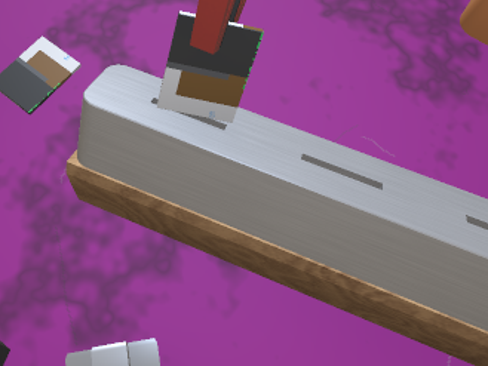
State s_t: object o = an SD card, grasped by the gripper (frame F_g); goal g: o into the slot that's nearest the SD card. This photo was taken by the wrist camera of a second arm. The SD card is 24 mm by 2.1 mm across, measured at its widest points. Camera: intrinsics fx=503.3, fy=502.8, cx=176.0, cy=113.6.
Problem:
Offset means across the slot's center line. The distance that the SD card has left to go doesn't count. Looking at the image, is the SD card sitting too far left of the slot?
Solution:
No
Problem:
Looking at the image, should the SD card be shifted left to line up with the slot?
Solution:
Yes
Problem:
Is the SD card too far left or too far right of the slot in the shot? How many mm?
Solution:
Right, 2 mm
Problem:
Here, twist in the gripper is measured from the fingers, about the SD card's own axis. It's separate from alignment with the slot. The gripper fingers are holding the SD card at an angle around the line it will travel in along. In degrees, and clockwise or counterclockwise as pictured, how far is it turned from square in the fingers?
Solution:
21 degrees, counterclockwise
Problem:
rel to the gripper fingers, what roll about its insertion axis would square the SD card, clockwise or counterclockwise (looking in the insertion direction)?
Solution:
clockwise
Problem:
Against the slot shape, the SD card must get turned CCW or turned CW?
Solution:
CW
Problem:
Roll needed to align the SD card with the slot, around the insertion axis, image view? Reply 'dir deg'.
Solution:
cw 16
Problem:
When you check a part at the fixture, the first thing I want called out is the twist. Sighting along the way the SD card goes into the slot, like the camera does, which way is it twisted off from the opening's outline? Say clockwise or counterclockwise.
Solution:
counterclockwise
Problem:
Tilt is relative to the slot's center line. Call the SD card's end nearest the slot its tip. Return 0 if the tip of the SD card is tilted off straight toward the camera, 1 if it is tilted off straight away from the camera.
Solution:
0
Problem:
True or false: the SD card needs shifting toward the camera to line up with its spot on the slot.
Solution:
False
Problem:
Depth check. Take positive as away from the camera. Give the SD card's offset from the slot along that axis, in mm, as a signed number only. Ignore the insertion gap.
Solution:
-2
